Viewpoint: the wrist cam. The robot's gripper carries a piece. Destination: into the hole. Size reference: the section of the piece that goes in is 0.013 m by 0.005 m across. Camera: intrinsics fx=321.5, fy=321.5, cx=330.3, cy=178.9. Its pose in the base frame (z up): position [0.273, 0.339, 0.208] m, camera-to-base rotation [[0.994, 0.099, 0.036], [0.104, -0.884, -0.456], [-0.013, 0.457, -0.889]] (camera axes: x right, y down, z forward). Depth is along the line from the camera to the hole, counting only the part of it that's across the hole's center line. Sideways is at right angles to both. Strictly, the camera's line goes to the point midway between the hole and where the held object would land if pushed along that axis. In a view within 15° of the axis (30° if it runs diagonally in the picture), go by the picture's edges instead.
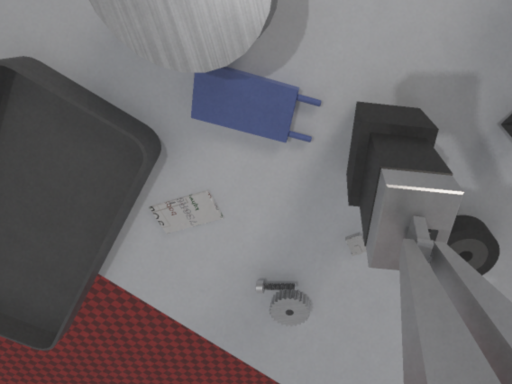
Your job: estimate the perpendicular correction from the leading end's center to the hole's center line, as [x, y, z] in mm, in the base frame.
[7.1, -6.5, 0.0]
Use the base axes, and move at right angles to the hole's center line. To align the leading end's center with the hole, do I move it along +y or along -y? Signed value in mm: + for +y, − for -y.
-6.5
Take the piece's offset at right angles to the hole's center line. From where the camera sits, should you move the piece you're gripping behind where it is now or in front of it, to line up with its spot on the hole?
Behind
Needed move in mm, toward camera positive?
-9.2 mm
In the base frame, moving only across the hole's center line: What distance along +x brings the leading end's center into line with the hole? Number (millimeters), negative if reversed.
+7.1
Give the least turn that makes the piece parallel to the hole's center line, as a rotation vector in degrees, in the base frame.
[-3, 5, 0]
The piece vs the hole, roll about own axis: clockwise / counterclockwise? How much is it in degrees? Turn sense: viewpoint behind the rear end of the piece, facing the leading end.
0 degrees
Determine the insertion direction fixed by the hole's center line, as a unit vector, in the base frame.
[0.00, 0.00, -1.00]
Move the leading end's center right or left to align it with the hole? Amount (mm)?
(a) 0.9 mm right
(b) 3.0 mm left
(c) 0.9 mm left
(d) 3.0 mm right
d
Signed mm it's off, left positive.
3.0 mm
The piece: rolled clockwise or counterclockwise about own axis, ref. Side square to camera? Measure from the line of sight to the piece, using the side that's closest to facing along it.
clockwise
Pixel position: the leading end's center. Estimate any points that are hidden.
(415, 229)
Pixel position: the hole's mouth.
(428, 242)
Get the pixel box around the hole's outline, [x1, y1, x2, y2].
[417, 228, 439, 256]
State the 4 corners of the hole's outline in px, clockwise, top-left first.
(425, 228), (439, 229), (430, 256), (417, 254)
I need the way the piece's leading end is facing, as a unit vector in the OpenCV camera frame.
[0.10, -0.50, 0.86]
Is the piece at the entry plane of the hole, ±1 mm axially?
yes
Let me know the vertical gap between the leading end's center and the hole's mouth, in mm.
0.7 mm
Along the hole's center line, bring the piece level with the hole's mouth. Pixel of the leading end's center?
(414, 228)
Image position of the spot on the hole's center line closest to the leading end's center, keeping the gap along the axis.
(428, 243)
